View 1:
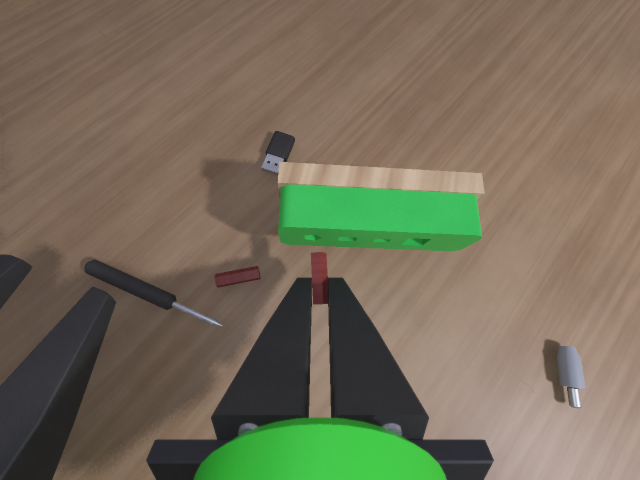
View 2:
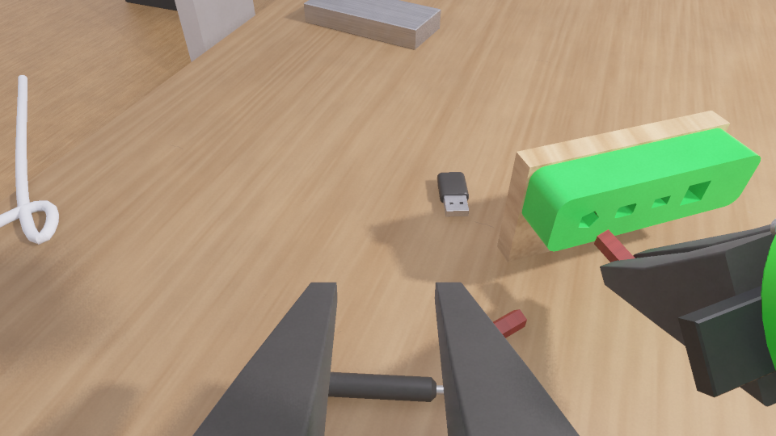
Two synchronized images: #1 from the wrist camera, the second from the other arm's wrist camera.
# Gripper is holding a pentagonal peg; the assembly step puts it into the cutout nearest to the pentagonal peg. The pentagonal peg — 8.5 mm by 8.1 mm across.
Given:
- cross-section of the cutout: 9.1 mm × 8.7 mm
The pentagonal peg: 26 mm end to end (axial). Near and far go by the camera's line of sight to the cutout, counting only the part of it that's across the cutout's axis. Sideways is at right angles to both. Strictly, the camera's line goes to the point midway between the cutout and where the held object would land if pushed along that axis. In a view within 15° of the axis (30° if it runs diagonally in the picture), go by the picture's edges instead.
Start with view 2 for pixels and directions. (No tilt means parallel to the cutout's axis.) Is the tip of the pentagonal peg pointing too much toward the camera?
Yes

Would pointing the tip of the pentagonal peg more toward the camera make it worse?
Yes

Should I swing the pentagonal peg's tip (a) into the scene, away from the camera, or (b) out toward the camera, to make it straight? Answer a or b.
a

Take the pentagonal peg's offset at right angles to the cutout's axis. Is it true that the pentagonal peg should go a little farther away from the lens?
No

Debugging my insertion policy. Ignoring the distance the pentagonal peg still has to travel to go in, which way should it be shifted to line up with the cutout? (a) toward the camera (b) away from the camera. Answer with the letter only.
a
